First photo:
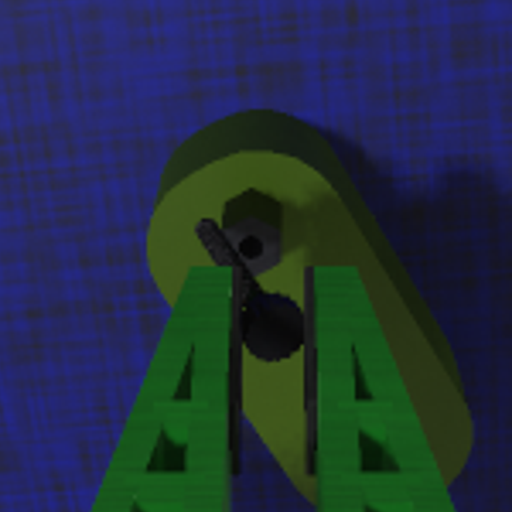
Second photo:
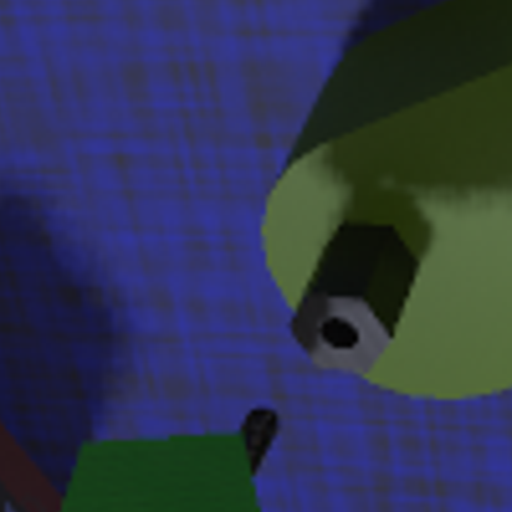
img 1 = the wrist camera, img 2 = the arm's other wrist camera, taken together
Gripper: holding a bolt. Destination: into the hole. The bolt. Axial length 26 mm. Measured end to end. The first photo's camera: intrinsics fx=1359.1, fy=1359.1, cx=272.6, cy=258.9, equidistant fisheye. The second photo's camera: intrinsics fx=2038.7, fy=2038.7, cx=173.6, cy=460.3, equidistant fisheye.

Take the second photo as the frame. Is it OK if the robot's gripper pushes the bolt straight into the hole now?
No. Tilt the bolt's rear end 20° away from the viewer, pivoting on its tip. Move the bolt 2.9 mm to the right and 6.9 mm toward the viewer. Then push it straight in.
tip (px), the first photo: (205, 227)
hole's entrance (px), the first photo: (251, 247)
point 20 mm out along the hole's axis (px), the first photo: (248, 314)
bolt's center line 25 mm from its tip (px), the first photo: (273, 328)
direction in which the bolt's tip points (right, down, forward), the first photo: [-0.33, -0.45, 0.83]
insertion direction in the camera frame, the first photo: [0.00, -0.39, 0.92]
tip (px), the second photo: (263, 422)
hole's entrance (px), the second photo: (339, 333)
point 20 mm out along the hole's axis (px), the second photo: (272, 495)
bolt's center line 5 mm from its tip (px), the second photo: (251, 445)
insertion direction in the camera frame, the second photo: [0.31, -0.65, 0.69]
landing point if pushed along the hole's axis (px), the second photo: (283, 377)
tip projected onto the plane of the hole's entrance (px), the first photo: (208, 210)
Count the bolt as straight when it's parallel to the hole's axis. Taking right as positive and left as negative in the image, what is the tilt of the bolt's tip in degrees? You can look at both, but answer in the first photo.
-20°
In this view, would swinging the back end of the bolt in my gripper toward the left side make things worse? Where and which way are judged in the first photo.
No
